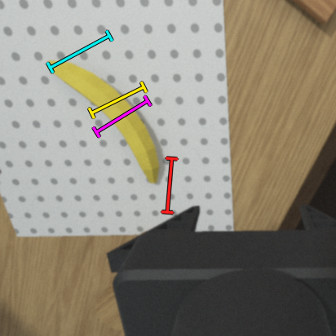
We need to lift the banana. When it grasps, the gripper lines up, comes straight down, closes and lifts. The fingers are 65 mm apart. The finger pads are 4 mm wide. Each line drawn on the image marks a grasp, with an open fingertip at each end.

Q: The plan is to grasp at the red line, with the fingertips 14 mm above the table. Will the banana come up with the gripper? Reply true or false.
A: false
